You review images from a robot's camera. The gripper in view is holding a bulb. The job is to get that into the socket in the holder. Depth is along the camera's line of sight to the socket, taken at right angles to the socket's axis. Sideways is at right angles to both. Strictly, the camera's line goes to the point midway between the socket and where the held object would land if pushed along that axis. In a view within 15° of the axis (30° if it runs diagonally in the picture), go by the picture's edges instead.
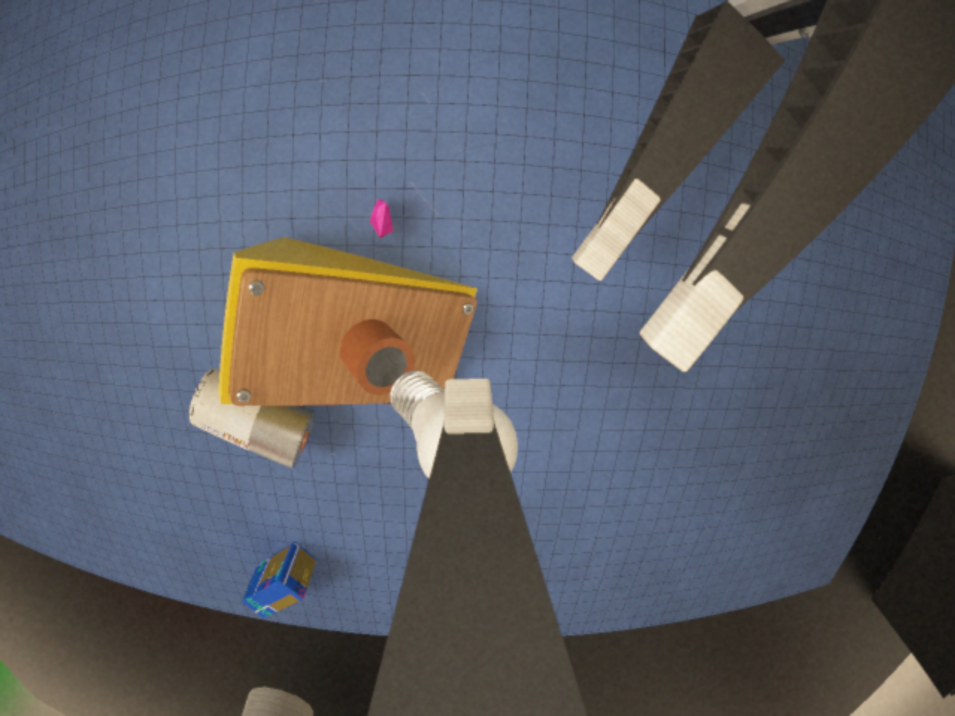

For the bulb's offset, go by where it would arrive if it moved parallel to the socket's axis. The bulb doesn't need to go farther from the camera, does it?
Yes, it does.
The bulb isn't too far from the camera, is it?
No, it isn't.
